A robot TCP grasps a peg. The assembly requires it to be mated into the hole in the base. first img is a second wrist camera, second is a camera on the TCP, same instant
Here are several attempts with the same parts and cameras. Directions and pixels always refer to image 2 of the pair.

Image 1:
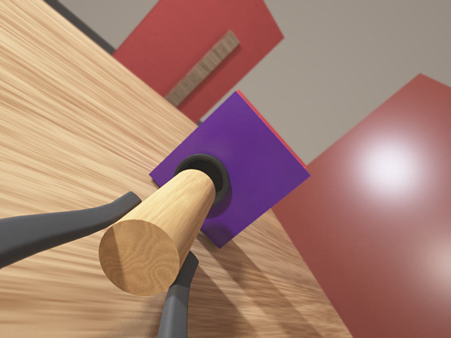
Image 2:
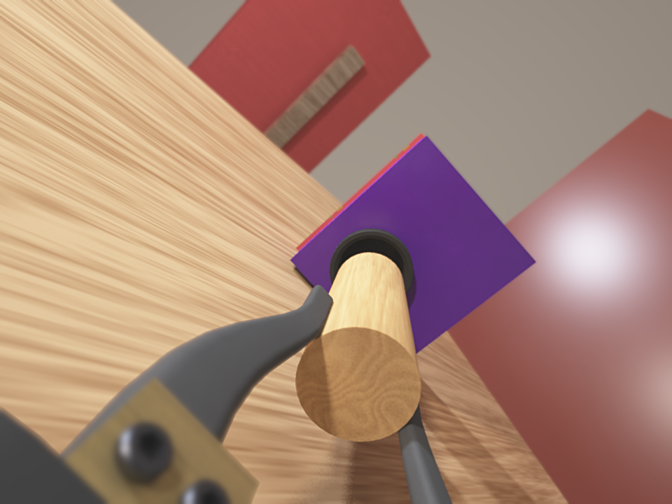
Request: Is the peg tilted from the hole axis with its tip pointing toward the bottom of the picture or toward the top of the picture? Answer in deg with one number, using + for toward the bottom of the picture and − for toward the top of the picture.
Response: 0
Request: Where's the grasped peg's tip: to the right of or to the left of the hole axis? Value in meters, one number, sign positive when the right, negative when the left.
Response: 0.0000
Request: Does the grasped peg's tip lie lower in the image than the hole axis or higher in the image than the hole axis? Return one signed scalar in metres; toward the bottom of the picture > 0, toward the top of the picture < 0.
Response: 0.0000
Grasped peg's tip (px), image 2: (369, 286)
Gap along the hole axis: 0.0258 m

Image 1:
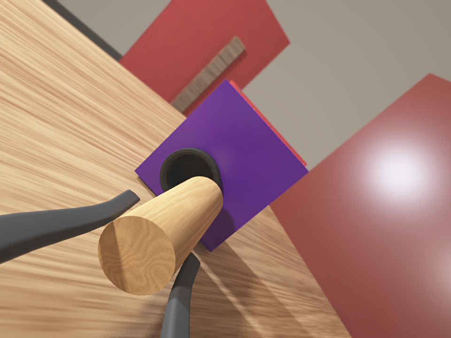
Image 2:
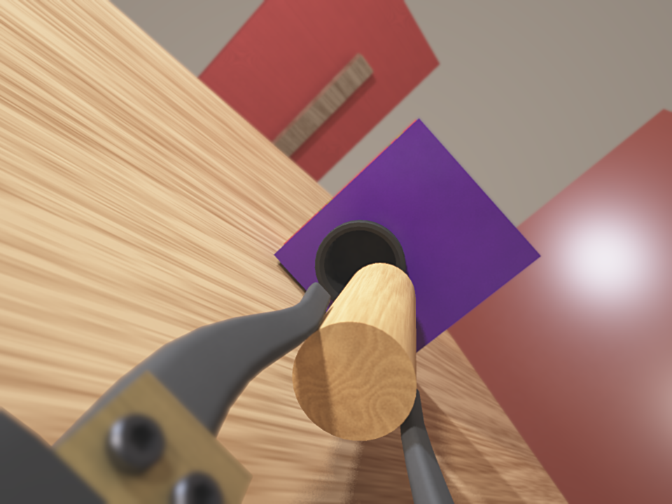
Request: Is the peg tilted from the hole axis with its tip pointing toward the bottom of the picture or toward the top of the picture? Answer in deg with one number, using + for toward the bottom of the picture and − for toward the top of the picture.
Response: 2
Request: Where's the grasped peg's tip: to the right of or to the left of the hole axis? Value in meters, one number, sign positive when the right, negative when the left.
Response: 0.0108
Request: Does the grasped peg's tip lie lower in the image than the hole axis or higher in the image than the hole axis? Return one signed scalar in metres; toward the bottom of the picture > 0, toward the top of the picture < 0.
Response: 0.0119
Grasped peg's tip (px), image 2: (380, 297)
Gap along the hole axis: 0.0091 m

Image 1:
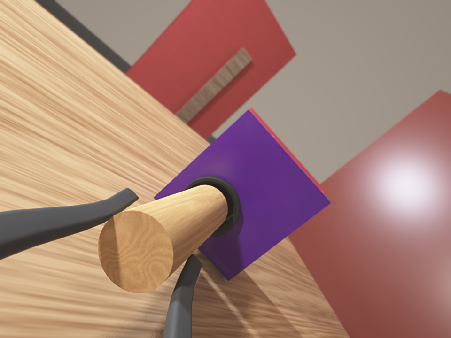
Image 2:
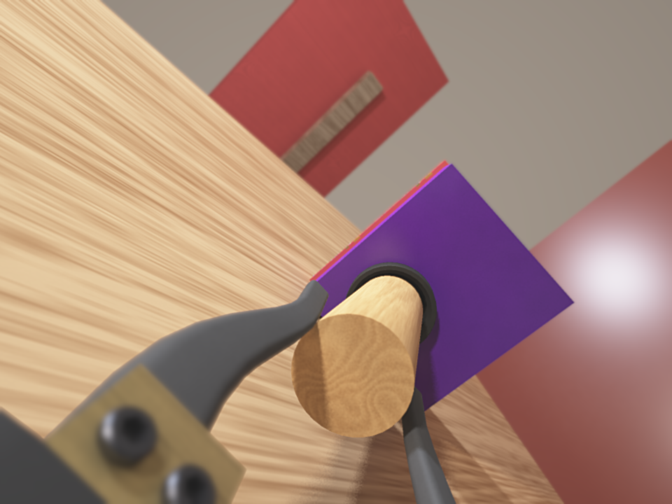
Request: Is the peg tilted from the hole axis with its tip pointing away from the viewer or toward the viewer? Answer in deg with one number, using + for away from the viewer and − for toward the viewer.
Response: 5
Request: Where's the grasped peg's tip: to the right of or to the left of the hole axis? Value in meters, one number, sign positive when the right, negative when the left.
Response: -0.0009
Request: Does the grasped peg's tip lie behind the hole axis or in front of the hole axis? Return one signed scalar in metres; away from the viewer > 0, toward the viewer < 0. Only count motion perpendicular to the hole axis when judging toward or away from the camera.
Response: -0.0020
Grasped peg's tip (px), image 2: (388, 310)
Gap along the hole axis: 0.0072 m
